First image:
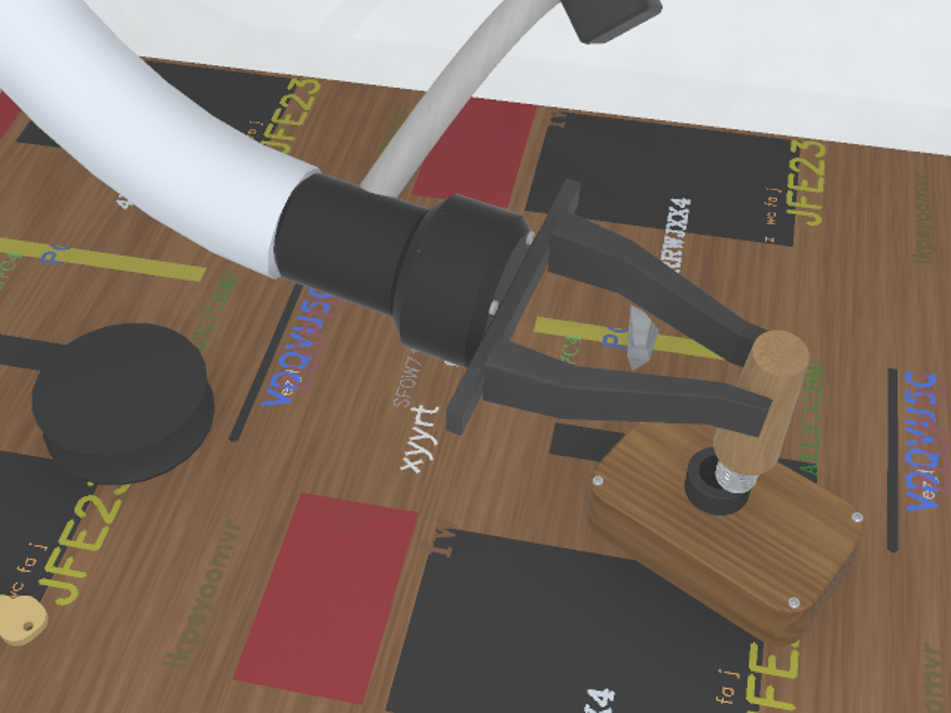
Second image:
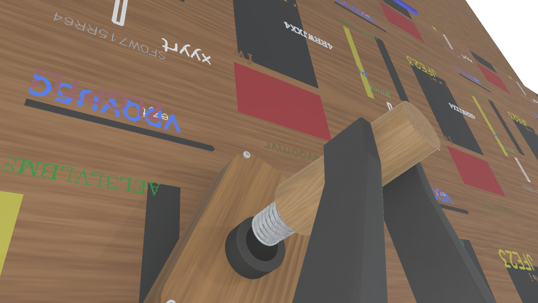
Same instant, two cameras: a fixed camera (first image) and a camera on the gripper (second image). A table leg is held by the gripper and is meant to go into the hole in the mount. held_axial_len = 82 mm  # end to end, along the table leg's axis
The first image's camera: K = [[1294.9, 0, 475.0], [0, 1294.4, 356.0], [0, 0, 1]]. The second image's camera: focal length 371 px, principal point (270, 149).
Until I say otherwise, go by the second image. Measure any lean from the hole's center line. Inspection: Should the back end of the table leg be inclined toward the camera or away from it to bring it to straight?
The back end should be inclined 7° toward the camera.
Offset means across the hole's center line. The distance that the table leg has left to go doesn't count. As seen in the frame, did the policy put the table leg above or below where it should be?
Above
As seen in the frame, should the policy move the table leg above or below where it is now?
Below
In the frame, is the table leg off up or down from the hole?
up
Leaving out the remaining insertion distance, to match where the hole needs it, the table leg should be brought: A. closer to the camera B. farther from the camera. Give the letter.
A
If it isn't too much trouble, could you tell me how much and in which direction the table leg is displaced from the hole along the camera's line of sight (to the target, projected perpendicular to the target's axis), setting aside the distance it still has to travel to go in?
5 mm away from the camera
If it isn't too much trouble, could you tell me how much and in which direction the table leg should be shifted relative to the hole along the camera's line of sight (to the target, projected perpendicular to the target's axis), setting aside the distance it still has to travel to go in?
5 mm toward the camera
